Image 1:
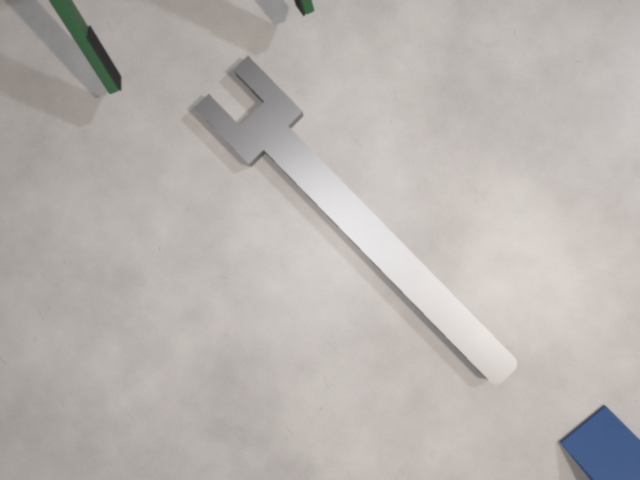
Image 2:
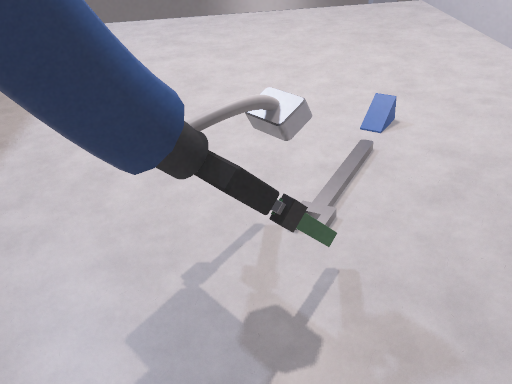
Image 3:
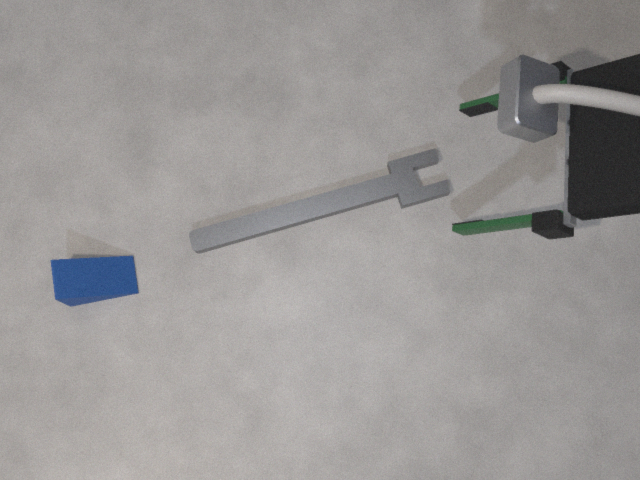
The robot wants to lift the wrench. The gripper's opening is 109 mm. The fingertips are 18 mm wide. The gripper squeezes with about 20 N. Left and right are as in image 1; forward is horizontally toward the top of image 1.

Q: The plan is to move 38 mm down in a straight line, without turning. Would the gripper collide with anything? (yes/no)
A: yes
